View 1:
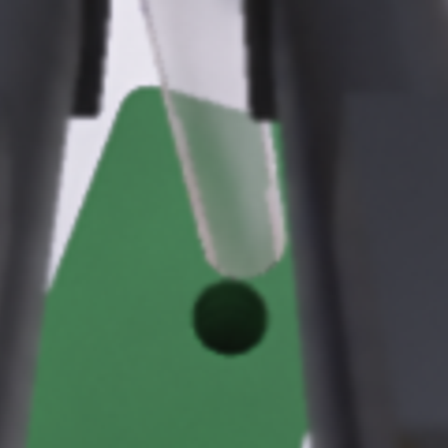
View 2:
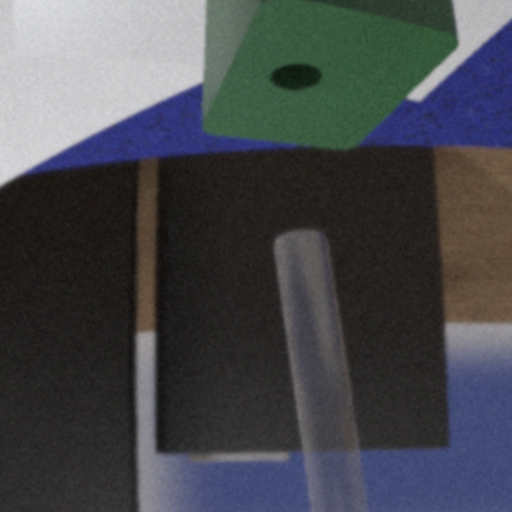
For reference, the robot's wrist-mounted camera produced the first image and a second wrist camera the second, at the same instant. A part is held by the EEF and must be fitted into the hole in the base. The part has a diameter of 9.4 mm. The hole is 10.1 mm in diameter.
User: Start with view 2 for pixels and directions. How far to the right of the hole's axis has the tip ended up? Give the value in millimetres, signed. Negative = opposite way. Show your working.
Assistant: Tip at [300, 237], hole at [296, 77]
Gap along the axis ≈ 36.0 mm
Pushed straight in, it lands at [295, 67]
Its miss has a component of 0.7 px left
Scale that way ≈ 5.15 px/mm
Offset = 0.7 / 5.15 = 0.1 mm
Answer: -0.1

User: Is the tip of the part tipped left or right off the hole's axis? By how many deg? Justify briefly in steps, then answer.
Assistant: Tip at [300, 237]
30 mm back along its center line: [324, 403]
If it were straight, that would be at [303, 405]
The difference has a component of 20.7 px right
At about 5.83 px/mm, that's 20.7 / 5.83 = 3.6 mm
Its back end leans asin(3.6 / 30) = 7° that way, so its tip points left
Answer: 7° left

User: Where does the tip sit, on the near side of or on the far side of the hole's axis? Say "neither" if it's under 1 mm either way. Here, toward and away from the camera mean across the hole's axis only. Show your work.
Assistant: View 2: tip at [300, 237], hole at [296, 77]
View 1: tip at [244, 241], hole at [229, 317]
Let g be the gap along the axis, d the offset away from view 2's camera, and s the offset to the right in view 2
s ≈ -0.1 mm
In view 2 it looks 28.7 mm out along the axis: 0.85 g + 0.52 d = 28.7
In view 1 it looks 8.4 mm out along the axis: 0.33 g + 0.93 d - 0.14 s = 8.4
Solving: g = 36.1 mm, d = -3.8 mm
Answer: Near side

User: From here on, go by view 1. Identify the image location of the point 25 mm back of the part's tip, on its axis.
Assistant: [225, 148]

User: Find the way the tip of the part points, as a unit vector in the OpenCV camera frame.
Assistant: [0.08, 0.55, 0.83]

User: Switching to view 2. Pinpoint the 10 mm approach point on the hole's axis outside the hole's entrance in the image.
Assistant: [297, 120]

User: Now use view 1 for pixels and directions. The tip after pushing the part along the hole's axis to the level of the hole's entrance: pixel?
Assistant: [231, 345]

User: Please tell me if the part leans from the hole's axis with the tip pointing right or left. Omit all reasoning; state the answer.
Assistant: Right
